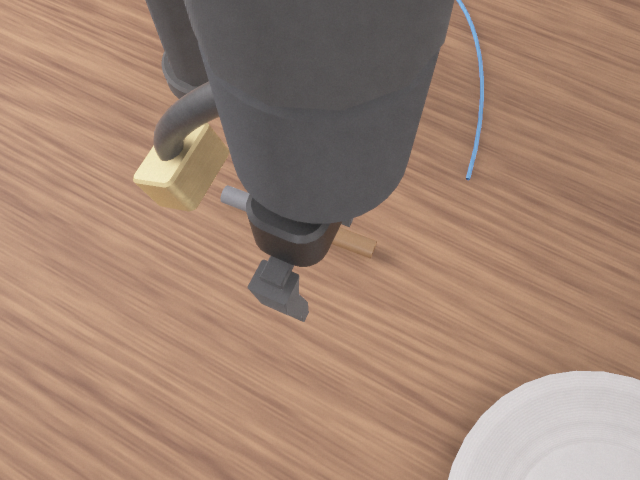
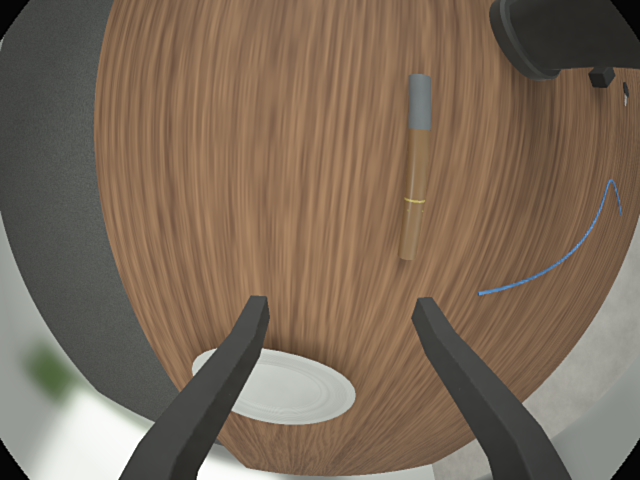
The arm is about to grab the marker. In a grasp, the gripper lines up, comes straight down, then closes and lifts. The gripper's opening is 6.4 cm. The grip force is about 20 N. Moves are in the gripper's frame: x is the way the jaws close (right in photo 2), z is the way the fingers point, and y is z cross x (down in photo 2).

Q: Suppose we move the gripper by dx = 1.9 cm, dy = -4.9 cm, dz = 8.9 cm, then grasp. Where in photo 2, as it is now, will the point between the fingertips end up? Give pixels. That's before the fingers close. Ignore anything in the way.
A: (365, 165)

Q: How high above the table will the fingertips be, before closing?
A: 0.8 cm

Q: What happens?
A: A finger hits the marker on the way in.
